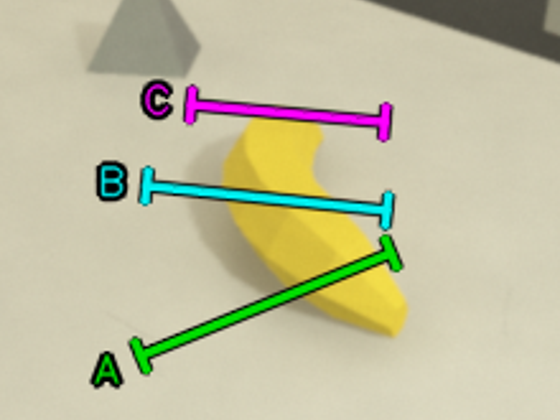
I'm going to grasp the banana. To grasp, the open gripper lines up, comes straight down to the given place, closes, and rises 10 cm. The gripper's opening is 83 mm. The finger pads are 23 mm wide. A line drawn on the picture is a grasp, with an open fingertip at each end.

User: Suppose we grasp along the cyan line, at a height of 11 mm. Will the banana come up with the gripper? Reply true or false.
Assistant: true
